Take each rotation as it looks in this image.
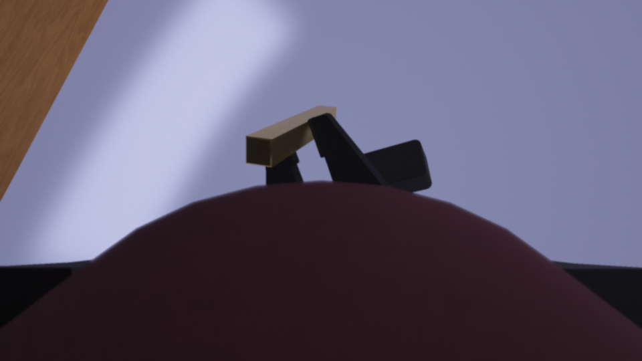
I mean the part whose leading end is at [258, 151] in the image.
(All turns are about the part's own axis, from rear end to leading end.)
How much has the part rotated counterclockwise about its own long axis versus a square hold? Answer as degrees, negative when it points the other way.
-23
